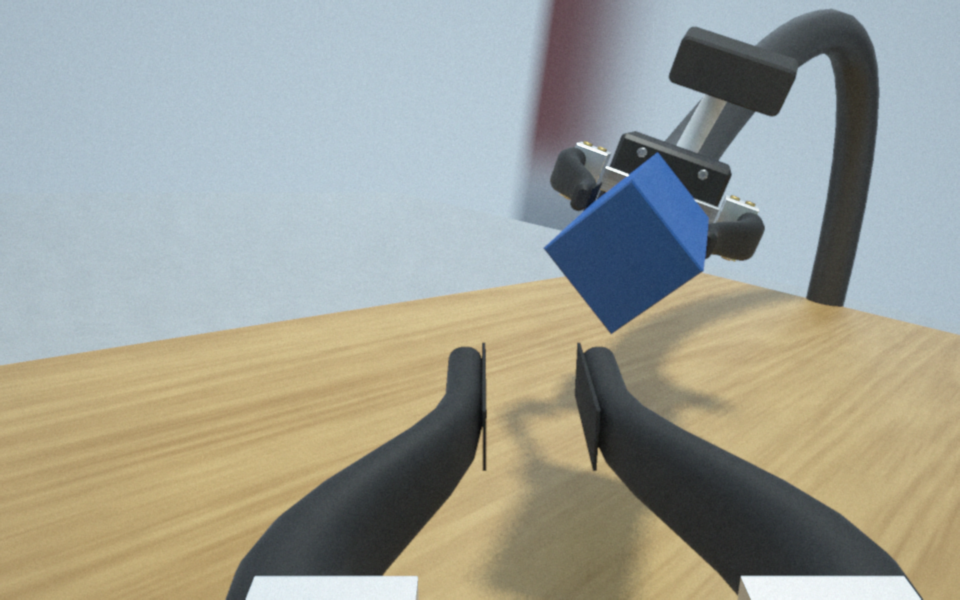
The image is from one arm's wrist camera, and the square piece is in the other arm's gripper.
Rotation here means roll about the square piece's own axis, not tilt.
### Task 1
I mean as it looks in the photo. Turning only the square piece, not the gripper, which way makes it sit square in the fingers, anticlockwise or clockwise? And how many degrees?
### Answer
31° anticlockwise
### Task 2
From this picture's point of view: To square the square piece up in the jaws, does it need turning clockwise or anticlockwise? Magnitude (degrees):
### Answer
31° anticlockwise
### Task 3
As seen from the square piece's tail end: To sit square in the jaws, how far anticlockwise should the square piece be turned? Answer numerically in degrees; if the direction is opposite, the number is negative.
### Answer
-31
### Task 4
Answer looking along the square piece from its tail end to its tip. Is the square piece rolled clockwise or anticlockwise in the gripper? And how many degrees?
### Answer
31° anticlockwise
